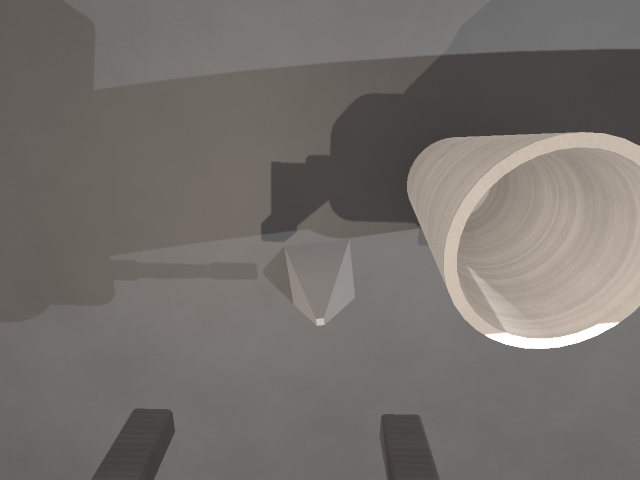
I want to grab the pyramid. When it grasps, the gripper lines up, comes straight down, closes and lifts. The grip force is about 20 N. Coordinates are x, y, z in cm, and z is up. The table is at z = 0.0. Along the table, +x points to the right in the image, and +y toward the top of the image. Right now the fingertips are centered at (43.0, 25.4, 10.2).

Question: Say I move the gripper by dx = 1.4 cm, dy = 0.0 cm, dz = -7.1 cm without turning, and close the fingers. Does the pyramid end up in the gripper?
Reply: Yes

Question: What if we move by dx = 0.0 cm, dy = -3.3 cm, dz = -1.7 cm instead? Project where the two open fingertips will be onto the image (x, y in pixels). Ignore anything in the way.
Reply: (203, 458) and (368, 462)

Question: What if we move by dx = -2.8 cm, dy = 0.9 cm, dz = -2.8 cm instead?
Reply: (115, 336) and (285, 340)

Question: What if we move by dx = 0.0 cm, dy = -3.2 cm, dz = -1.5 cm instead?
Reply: (202, 459) and (368, 463)

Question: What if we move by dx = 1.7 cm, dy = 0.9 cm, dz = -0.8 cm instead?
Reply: (238, 376) and (436, 380)
